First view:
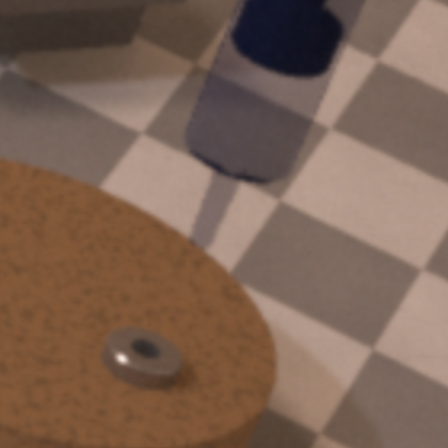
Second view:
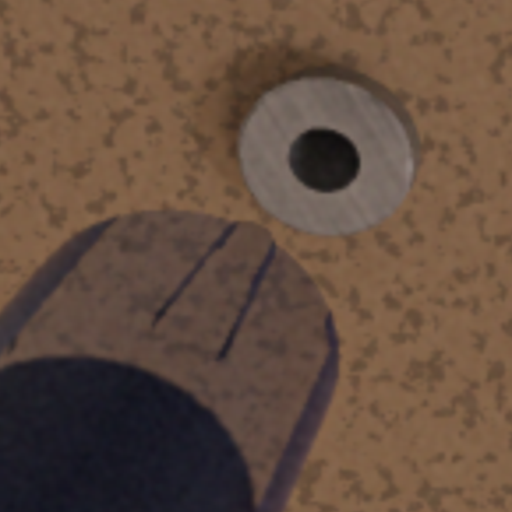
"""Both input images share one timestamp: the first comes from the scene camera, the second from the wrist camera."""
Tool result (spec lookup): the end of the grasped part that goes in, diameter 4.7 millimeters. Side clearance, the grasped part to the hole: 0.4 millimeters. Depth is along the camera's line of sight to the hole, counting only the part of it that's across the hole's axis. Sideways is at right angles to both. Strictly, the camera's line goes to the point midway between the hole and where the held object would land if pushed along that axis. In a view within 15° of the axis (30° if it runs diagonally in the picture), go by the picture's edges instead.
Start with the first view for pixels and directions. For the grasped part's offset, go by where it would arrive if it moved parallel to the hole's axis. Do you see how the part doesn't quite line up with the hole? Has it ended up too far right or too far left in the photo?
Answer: It's ended up too far right.

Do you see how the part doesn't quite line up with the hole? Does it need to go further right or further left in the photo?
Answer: It needs to go further left.

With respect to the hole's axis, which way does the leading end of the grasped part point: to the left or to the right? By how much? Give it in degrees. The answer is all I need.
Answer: 0.7 degrees right

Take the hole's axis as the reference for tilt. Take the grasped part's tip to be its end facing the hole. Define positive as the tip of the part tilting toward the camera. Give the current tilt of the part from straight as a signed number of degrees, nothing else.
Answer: -2.4

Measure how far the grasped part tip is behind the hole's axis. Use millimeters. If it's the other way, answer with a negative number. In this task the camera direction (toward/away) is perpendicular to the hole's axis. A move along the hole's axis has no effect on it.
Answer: -0.4

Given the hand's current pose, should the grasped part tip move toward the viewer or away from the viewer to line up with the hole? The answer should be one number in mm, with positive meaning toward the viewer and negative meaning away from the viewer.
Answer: -0.4
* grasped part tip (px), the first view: x=199, y=242
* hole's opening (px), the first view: x=146, y=349
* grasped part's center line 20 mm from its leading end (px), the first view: x=240, y=143
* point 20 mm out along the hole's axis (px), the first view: x=187, y=254
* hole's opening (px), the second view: x=324, y=160
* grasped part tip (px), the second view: x=247, y=246
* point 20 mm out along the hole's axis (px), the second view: x=260, y=246
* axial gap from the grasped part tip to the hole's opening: 23.2 mm
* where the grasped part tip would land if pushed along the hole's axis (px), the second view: x=322, y=147
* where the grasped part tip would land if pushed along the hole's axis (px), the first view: x=151, y=352
